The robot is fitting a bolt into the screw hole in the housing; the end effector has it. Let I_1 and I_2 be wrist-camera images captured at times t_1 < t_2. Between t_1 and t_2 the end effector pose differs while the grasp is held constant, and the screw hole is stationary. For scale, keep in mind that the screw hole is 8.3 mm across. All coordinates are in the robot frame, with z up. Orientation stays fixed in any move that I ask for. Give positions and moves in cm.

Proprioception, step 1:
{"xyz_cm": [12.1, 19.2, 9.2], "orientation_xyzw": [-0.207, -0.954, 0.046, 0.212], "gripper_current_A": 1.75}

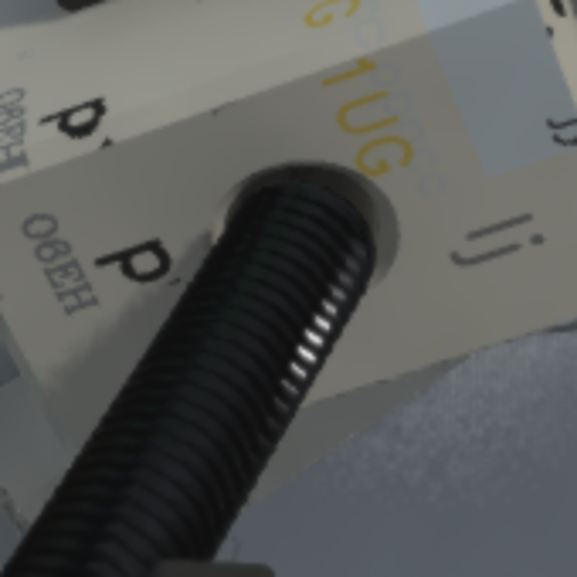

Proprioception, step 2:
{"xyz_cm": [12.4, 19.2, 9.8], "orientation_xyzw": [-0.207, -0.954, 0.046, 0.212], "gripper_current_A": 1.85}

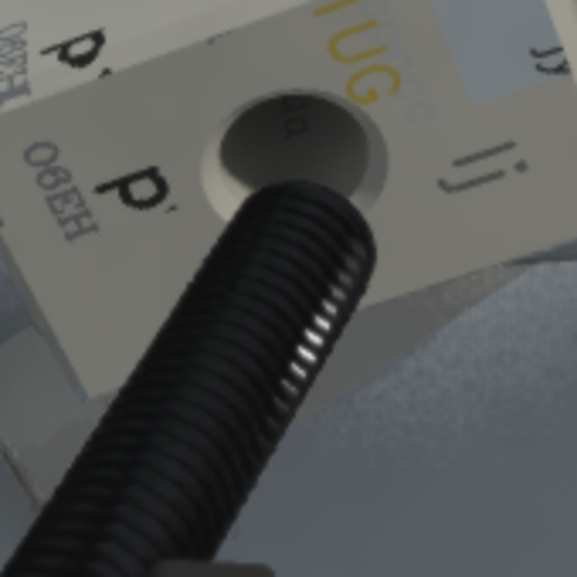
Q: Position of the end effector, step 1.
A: [12.1, 19.2, 9.2]

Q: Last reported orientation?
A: [-0.207, -0.954, 0.046, 0.212]

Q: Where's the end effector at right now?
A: [12.4, 19.2, 9.8]

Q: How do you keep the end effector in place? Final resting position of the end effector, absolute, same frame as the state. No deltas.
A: [12.4, 19.2, 9.8]
